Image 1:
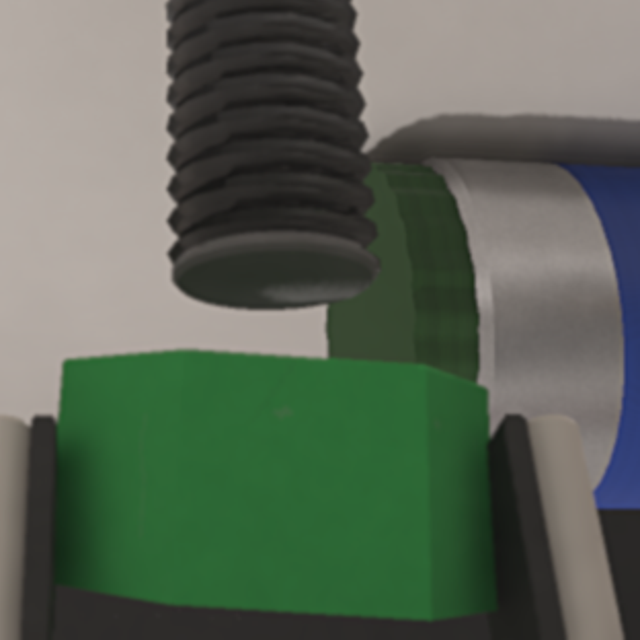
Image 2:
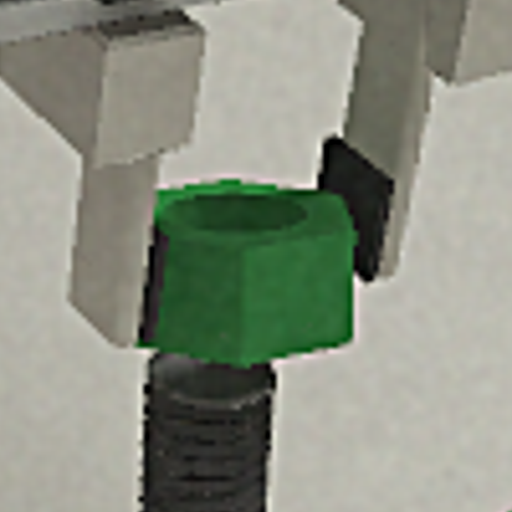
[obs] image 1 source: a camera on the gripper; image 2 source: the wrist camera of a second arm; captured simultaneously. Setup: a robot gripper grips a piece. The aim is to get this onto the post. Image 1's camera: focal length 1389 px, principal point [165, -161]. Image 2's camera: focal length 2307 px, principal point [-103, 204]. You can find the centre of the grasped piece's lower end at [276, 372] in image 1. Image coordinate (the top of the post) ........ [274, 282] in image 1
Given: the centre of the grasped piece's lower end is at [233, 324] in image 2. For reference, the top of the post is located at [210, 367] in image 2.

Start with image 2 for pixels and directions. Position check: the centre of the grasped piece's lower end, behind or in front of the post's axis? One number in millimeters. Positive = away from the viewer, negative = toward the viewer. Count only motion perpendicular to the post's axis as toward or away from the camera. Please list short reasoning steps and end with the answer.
Image 2: leading end at [233, 324], post at [210, 367]
Image 1: leading end at [276, 372], post at [274, 282]
Let g be the gap along the axis, d the offset away from image 2's camera, and s the offset to the right in image 2
s ≈ 2.9 mm
In image 2 it looks 6.4 mm out along the axis: 0.87 g + 0.49 d = 6.4
In image 1 it looks -0.3 mm across the axis (right is positive): -0.68 d - 0.73 s = -0.3
Solving: g = 8.9 mm, d = -2.7 mm
=> -2.7
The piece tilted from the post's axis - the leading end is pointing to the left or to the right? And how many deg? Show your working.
Leading end at [233, 324]
10 mm back along its center line: [234, 258]
If it were straight, that would be at [237, 263]
The difference has a component of 3.5 px to the left
At about 7.01 px/mm, that's 3.5 / 7.01 = 0.5 mm
Its tail end leans asin(0.5 / 10) = 3° that way, so its leading end points to the right
=> 3° right
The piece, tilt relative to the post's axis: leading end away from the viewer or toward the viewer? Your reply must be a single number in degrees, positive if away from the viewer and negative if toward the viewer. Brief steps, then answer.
If it were straight, the piece would be seen about 61° from end-on
It's seen about 71° from end-on
Its tail end leans 71 - 61 = 10° away from the viewer, so its leading end points toward the viewer
=> -10
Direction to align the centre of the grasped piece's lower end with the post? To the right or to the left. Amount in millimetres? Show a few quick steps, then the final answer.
Leading end at [233, 324], post at [210, 367]
Gap along the axis ≈ 8.9 mm
Pushed straight on, it lands at [229, 377]
Its miss has a component of 19.6 px to the right
Scale that way ≈ 6.83 px/mm
Offset = 19.6 / 6.83 = 2.9 mm
=> 2.9 mm left
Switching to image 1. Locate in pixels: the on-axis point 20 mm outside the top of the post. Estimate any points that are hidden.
[287, 521]
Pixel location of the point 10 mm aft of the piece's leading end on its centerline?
[273, 500]
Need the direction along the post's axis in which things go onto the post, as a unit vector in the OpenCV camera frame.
[-0.01, -0.82, 0.57]
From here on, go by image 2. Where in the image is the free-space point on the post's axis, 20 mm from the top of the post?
[218, 247]
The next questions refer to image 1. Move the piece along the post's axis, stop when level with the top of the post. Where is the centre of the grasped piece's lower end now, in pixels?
[271, 268]
